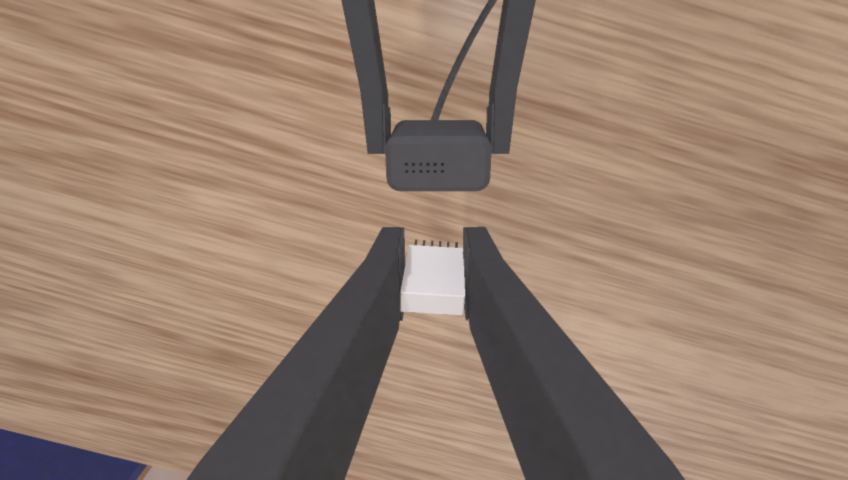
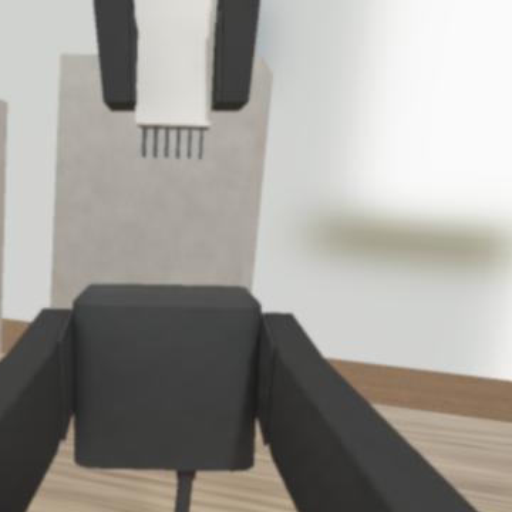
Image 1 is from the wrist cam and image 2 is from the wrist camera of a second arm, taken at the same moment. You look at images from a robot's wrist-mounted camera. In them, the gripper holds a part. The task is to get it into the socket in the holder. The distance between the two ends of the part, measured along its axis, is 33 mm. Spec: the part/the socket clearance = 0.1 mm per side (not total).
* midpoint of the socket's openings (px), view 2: (190, 288)
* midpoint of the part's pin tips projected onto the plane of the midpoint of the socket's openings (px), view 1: (436, 215)
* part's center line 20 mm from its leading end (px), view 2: (175, 63)
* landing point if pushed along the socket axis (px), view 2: (169, 279)
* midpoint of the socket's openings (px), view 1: (424, 168)
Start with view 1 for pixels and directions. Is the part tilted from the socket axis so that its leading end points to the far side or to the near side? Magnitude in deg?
3 deg to the near side
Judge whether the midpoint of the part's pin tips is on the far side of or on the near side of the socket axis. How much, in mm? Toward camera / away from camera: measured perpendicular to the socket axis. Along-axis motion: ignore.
17.4 mm to the far side
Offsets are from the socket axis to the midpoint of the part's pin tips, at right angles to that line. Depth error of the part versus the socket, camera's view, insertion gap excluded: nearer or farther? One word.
farther
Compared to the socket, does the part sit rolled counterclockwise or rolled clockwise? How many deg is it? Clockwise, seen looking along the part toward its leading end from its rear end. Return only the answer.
3 deg clockwise
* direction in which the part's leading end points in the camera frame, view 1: [0.04, -0.45, 0.89]
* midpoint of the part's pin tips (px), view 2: (172, 157)
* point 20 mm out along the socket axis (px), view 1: (422, 184)
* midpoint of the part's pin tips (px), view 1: (436, 245)
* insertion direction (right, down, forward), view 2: [-0.02, 0.98, 0.20]
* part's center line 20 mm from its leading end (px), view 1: (433, 278)
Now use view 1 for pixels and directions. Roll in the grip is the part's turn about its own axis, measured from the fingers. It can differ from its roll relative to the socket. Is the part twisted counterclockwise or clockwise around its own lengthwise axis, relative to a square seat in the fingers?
clockwise
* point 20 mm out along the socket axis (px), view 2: (193, 189)
